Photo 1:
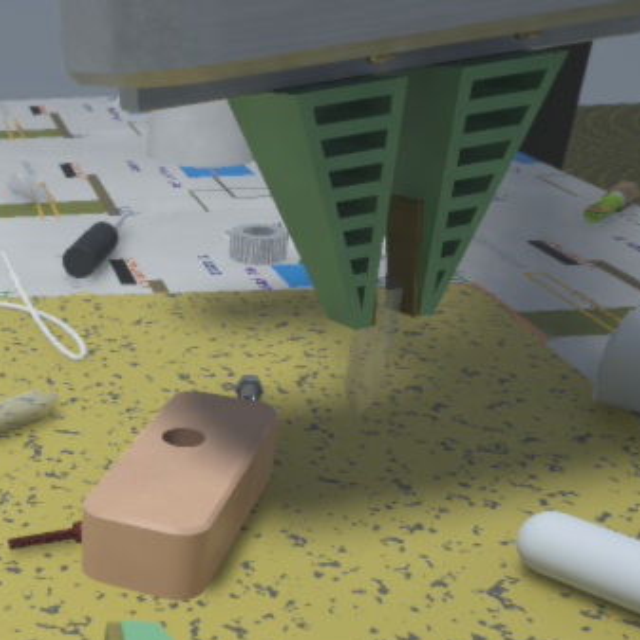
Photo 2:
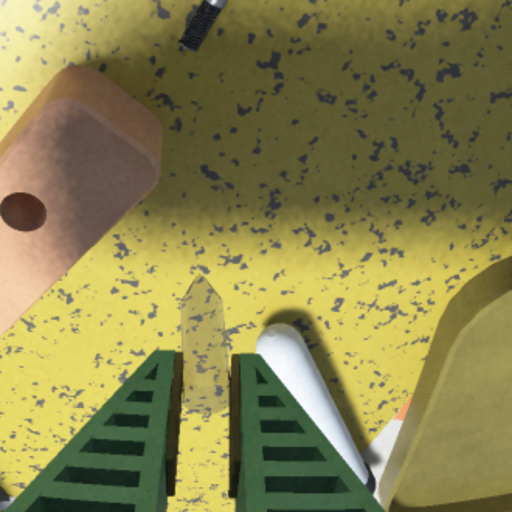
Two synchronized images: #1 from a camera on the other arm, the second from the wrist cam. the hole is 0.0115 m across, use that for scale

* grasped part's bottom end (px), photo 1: (357, 413)
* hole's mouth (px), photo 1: (183, 437)
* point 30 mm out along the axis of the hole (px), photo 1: (191, 330)
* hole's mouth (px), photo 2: (23, 212)
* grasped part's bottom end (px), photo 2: (199, 278)
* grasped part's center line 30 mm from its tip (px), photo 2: (206, 380)
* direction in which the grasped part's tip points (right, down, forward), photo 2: [-0.05, -0.71, 0.71]
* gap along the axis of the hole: 0.0072 m
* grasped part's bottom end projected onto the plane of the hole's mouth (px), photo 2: (199, 258)
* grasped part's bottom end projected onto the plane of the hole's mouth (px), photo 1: (353, 438)
